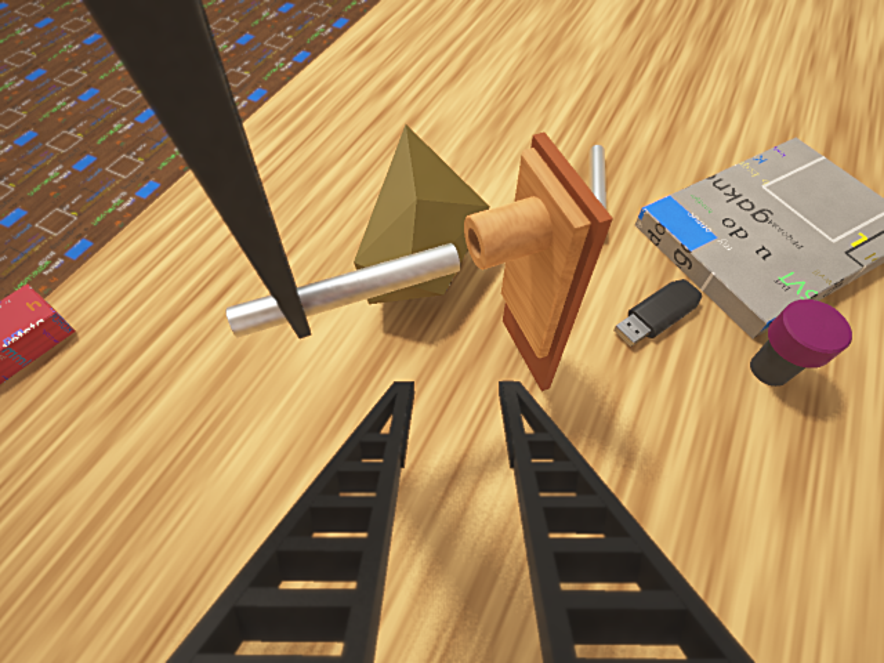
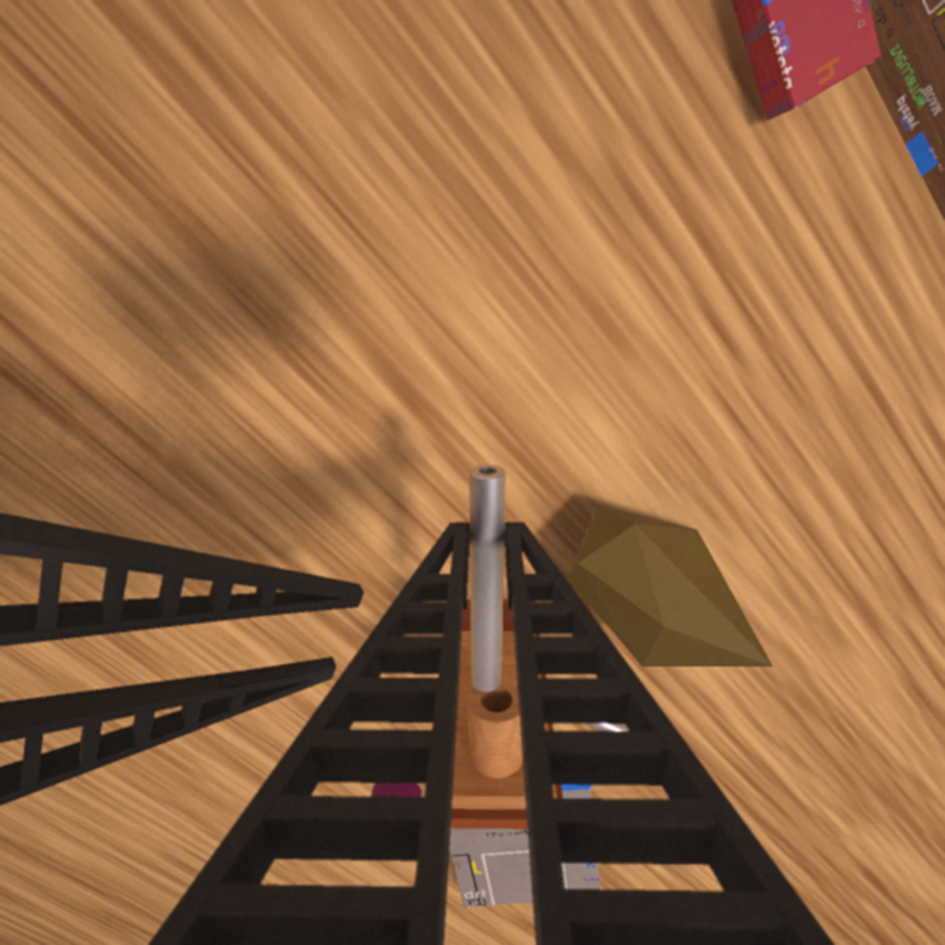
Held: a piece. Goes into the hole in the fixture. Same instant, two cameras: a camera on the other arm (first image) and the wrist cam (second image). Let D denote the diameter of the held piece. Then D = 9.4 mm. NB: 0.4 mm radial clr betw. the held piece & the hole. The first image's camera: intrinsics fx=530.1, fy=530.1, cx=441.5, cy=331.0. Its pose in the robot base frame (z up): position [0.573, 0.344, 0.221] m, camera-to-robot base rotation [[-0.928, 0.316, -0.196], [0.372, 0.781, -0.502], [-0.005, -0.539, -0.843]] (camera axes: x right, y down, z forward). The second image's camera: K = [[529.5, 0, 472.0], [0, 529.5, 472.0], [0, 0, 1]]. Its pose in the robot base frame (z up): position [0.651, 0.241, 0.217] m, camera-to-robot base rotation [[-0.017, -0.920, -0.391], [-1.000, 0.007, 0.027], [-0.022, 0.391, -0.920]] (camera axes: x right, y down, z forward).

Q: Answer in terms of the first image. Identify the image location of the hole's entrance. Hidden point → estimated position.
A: (474, 243)
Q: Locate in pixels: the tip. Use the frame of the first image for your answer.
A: (454, 257)
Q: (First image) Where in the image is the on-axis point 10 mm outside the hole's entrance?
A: (445, 252)
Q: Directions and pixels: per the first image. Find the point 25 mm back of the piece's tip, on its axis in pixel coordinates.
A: (379, 279)
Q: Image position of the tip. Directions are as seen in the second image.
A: (486, 679)
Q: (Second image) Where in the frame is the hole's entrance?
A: (496, 699)
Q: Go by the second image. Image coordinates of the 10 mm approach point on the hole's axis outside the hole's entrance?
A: (496, 675)
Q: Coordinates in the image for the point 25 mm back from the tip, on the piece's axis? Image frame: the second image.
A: (486, 614)
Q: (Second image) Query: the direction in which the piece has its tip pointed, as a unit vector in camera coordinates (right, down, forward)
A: [0.01, 0.92, 0.40]
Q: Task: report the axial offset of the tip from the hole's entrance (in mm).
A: 8.3
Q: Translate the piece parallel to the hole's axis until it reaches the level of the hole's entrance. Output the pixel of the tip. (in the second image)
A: (486, 700)
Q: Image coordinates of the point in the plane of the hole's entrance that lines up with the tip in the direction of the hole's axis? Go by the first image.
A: (478, 249)
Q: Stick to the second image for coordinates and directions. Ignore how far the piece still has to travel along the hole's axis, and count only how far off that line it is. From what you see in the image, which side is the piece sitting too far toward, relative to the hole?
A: The left
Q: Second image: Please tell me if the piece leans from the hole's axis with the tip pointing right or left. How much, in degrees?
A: 1° left
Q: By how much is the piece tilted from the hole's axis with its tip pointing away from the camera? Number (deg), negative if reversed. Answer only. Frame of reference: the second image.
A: +1
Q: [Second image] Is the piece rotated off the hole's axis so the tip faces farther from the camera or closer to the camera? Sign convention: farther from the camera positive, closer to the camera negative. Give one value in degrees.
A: +1
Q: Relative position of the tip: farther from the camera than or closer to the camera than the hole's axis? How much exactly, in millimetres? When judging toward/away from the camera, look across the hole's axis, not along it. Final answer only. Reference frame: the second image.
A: 0.2 mm closer
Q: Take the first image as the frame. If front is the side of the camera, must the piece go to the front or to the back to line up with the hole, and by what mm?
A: To the back, 2.2 mm.
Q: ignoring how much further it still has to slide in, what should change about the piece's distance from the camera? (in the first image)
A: make it farther
